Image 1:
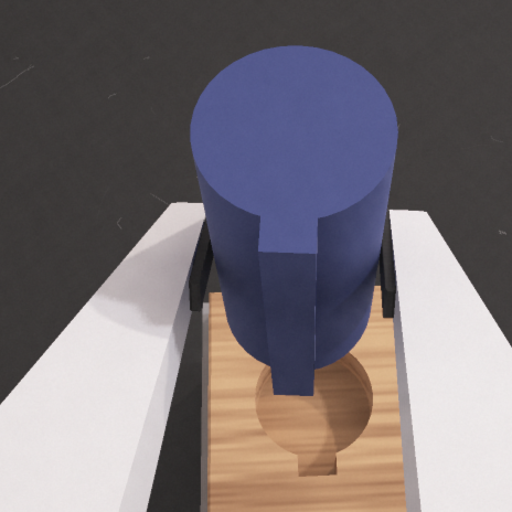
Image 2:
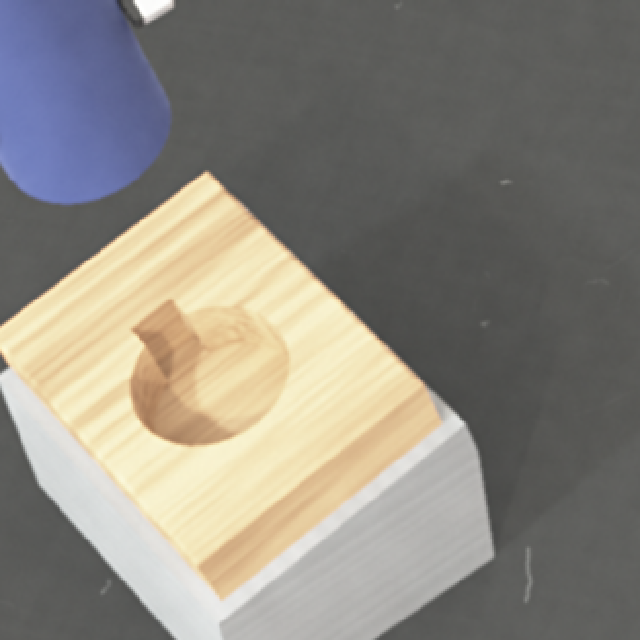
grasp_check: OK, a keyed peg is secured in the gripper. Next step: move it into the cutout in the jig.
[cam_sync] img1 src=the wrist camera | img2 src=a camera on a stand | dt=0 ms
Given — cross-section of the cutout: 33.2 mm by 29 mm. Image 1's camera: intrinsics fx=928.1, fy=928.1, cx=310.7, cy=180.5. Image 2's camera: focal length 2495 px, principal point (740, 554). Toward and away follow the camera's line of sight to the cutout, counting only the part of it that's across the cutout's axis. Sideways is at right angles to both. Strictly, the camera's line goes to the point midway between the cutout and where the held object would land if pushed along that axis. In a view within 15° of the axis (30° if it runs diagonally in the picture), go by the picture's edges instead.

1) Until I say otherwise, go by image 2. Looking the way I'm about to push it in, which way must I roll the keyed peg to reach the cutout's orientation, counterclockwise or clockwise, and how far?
Counterclockwise, 5°.
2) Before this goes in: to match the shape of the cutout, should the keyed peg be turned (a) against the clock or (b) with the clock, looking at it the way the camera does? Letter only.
a
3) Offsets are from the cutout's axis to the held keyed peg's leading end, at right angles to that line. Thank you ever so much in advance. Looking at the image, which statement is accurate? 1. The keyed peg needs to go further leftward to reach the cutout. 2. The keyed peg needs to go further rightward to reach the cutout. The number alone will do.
1
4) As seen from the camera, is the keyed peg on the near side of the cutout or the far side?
far
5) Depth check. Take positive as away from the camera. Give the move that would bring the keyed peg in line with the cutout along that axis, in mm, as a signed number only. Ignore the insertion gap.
-1.9
